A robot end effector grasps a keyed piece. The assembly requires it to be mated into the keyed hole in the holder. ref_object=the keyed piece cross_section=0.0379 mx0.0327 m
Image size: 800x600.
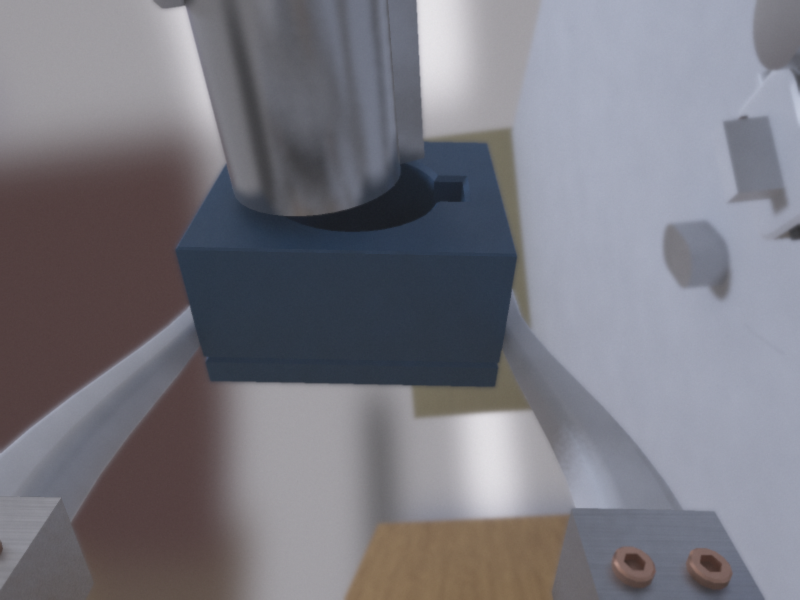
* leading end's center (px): [317, 176]
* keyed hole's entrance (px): [356, 186]
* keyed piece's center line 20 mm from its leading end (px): [300, 70]
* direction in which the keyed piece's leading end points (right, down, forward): [0.07, 0.81, 0.59]
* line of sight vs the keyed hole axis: 63°
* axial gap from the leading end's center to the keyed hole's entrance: 4 mm
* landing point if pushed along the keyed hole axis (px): [319, 193]
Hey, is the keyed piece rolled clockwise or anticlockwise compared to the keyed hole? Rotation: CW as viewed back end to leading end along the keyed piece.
anticlockwise
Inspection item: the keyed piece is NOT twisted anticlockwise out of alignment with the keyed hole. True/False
False
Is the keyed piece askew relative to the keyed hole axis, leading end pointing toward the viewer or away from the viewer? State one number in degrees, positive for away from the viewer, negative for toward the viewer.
-3
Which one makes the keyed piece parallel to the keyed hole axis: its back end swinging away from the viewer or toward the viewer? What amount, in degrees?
3° toward
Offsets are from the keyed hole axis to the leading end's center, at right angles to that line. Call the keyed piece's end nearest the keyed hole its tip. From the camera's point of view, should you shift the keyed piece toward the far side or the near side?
The far side
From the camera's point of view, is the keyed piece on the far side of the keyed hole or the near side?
The near side
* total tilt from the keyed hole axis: 5°
